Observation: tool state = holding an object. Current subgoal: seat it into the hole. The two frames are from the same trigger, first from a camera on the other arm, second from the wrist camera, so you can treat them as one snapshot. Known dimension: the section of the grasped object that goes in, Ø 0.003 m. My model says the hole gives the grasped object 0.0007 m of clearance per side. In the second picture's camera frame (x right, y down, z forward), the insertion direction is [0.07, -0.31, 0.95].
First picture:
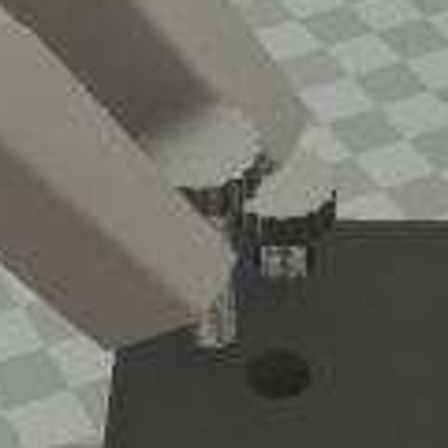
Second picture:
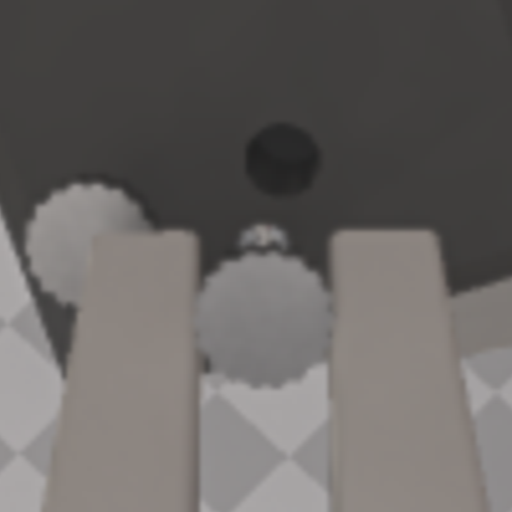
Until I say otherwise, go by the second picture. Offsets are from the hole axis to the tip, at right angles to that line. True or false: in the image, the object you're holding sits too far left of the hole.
True
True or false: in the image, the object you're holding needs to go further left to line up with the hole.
False
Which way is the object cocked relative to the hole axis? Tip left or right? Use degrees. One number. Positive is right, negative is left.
-3.6
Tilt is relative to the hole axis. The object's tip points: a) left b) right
a
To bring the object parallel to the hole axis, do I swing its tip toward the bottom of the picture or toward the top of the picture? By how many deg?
Up, 1.6 degrees
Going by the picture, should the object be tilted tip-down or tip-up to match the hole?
tip-up
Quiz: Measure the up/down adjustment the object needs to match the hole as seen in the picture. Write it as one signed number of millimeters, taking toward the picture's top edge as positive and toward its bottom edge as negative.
+4.9 mm
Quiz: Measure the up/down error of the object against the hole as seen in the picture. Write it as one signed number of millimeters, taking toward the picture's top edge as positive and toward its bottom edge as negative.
-4.9 mm
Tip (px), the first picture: [213, 331]
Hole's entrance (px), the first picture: [278, 374]
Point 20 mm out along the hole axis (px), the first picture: [270, 127]
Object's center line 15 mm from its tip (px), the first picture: [200, 162]
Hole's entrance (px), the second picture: [282, 160]
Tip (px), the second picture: [264, 249]
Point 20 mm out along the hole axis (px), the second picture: [259, 247]
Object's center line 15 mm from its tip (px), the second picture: [264, 314]
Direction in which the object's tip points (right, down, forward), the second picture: [0.00, -0.28, 0.96]
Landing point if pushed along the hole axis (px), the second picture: [265, 244]
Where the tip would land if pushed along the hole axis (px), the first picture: [213, 344]
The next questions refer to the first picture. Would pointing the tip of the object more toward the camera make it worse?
No
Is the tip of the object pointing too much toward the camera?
No
